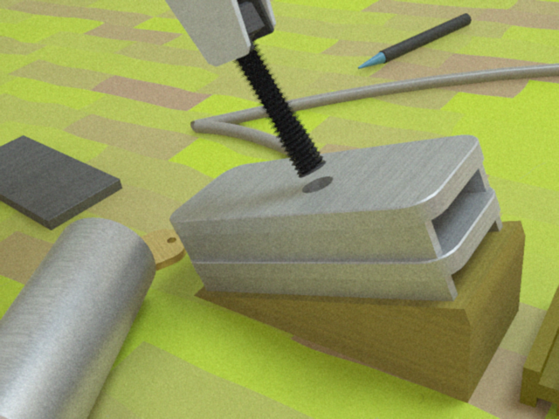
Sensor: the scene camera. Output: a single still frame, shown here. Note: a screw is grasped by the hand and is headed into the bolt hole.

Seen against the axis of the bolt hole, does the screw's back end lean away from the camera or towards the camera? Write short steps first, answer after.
If it were straight, the screw would be seen about 71° from end-on
It's seen about 82° from end-on
Its back end leans 82 - 71 = 11° away from the camera, so its tip points towards the camera
=> away

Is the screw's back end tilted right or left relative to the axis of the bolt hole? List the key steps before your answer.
Tip at x=312, y=170
30 mm back along its center line: x=263, y=83
If it were straight, that would be at x=274, y=80
The difference has a component of 12.2 px left
At about 3.41 px/mm, that's 12.2 / 3.41 = 3.6 mm
Its back end leans asin(3.6 / 30) = 7° that way, so its tip points right
=> left
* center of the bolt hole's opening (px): x=317, y=184
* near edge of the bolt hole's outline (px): x=319, y=190
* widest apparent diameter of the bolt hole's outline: 33 px
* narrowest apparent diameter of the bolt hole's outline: 11 px
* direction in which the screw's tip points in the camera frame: [0.50, 0.85, 0.16]
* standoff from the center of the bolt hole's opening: 5.1 mm
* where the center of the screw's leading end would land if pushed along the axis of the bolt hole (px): x=318, y=184
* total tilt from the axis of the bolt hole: 13 degrees
